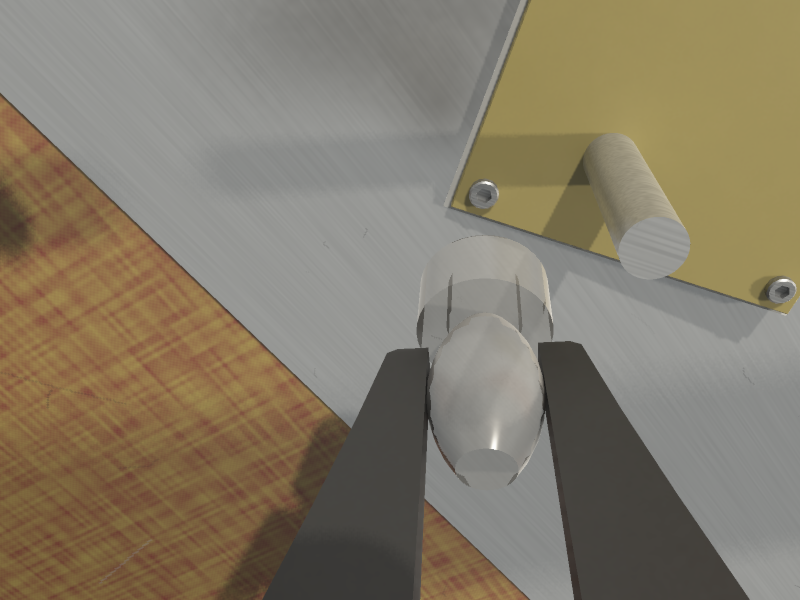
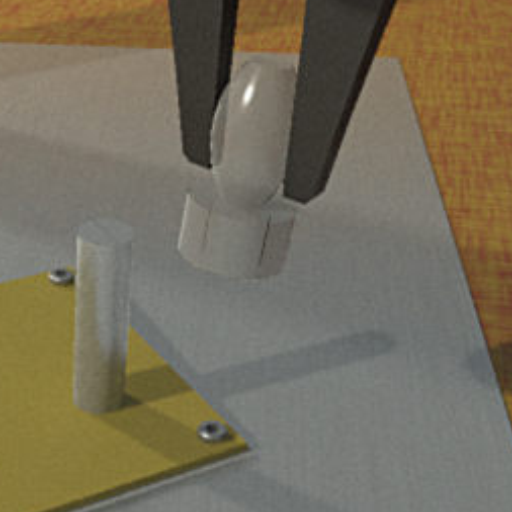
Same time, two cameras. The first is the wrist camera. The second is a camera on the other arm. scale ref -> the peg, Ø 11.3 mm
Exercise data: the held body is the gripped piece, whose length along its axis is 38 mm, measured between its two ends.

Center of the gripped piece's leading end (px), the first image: (483, 287)
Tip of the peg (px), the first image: (654, 248)
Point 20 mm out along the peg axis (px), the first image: (685, 313)
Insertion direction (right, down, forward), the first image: [0.06, -0.50, 0.86]
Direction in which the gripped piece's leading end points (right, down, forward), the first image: [0.07, -0.61, 0.79]
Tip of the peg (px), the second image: (105, 232)
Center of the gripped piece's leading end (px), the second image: (231, 256)
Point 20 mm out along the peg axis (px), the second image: (109, 140)
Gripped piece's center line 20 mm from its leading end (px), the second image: (251, 157)
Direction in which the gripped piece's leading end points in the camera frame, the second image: [-0.16, 0.87, 0.47]
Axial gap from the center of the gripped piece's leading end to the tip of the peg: 4 mm
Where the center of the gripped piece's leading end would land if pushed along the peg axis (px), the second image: (229, 273)
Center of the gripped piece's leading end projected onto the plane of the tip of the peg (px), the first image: (482, 275)
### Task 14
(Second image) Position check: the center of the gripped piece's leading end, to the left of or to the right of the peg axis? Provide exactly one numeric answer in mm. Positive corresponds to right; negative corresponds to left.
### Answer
25
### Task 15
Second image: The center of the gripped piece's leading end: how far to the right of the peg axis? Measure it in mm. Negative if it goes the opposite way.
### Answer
25
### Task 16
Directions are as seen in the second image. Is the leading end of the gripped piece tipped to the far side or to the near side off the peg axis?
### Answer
Near side
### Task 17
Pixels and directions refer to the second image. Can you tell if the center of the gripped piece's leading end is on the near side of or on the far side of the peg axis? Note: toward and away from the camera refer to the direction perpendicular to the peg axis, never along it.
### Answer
Near side
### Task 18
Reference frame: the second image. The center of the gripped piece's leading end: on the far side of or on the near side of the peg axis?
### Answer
Near side
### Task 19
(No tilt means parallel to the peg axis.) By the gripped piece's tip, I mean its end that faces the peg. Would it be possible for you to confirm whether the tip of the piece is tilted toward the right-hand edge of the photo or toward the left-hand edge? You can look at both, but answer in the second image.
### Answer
It is tilted toward the left-hand edge.
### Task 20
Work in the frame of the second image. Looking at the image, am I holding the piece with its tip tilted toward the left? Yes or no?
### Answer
Yes
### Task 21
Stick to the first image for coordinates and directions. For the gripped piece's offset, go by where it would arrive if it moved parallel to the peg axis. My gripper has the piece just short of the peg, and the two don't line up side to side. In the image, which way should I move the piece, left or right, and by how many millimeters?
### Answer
Right, 28 mm
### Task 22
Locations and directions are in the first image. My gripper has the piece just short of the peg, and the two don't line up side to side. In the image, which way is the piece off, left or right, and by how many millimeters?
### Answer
Left, 28 mm
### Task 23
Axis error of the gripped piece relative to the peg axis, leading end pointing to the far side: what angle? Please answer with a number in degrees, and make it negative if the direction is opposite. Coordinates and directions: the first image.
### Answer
-7
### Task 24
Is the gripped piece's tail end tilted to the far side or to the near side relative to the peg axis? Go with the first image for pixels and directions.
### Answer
Far side
